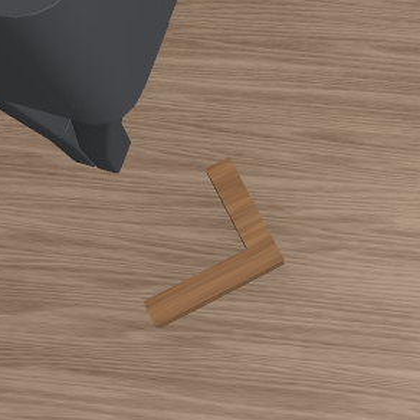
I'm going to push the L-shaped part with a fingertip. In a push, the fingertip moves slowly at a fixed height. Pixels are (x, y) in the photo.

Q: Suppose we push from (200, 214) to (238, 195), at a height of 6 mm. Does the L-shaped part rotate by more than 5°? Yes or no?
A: Yes

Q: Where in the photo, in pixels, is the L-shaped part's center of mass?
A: (225, 250)

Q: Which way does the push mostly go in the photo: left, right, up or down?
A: right
